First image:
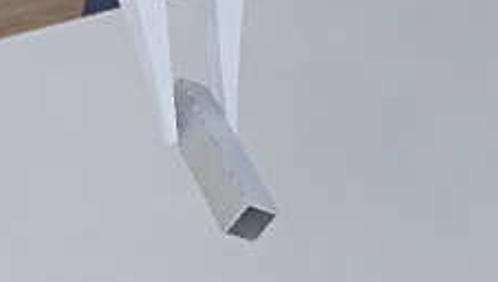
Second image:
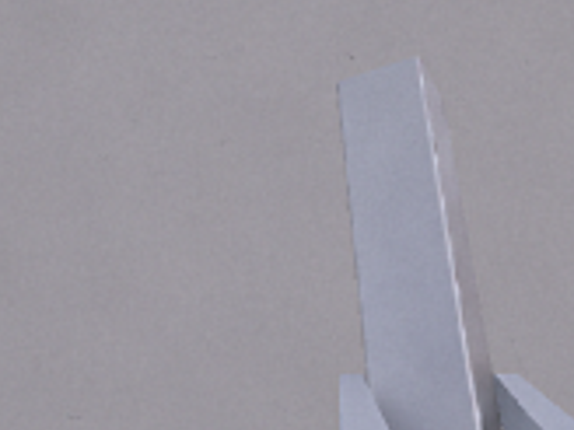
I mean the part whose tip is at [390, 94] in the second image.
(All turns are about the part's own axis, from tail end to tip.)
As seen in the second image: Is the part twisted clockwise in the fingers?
no
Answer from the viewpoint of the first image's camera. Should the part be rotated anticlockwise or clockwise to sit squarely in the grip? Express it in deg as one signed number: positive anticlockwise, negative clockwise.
28
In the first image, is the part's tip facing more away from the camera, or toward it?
toward
